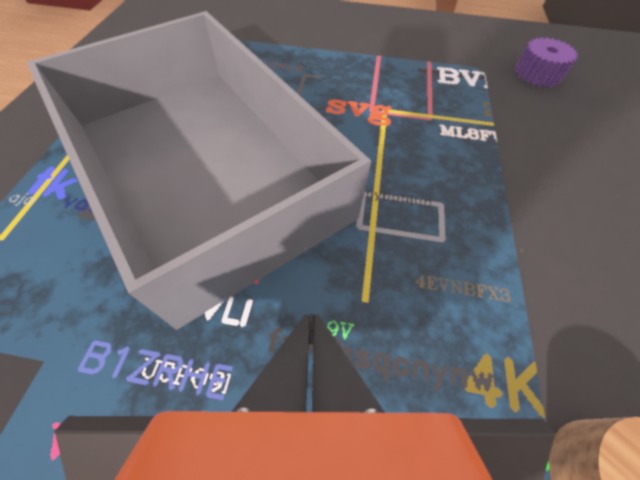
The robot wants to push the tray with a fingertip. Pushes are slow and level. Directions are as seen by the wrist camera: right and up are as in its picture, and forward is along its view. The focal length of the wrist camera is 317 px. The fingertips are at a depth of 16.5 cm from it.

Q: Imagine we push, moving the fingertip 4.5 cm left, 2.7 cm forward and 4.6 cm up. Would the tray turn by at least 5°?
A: No.

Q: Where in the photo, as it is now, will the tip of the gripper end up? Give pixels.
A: (238, 234)
